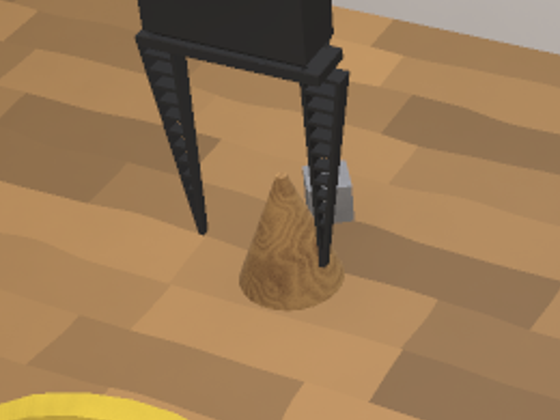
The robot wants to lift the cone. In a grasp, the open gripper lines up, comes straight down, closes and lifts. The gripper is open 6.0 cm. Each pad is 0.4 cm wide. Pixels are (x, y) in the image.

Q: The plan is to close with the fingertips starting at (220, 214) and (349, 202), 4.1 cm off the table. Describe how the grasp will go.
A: It's held firmly, and lifts cleanly.
